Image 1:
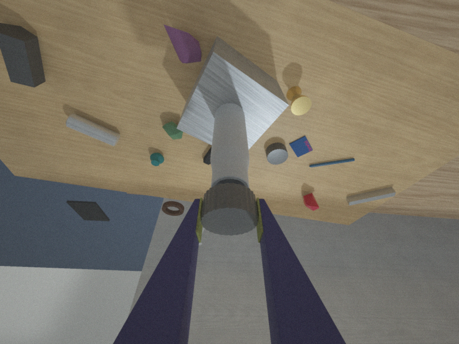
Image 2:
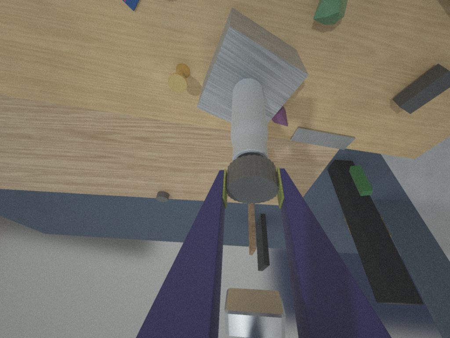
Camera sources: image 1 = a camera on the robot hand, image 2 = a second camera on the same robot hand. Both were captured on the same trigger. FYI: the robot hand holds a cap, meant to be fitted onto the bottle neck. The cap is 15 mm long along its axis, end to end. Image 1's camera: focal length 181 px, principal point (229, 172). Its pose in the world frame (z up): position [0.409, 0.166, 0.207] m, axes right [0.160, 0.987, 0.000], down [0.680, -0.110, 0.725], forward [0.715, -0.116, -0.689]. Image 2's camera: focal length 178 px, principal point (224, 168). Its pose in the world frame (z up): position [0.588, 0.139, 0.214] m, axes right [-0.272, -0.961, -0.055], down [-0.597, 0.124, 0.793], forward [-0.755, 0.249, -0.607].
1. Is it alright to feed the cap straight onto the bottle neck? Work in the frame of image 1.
Yes. It's lined up and straight, so slide it straight on.
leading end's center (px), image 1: (229, 199)
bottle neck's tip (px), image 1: (230, 189)
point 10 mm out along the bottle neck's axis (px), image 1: (230, 202)
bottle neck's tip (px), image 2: (250, 162)
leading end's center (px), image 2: (251, 171)
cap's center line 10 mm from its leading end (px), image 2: (251, 184)
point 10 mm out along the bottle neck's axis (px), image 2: (250, 174)
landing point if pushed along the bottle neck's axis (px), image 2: (250, 161)
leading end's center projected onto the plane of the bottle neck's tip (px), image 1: (229, 189)

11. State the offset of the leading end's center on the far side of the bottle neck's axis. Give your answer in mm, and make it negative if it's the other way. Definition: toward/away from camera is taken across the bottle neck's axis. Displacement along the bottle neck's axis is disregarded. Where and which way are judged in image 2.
-0.2

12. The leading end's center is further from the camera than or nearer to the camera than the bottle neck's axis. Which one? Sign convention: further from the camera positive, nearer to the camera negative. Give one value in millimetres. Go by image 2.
-0.2

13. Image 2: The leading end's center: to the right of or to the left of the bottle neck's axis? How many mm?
right, 0.3 mm
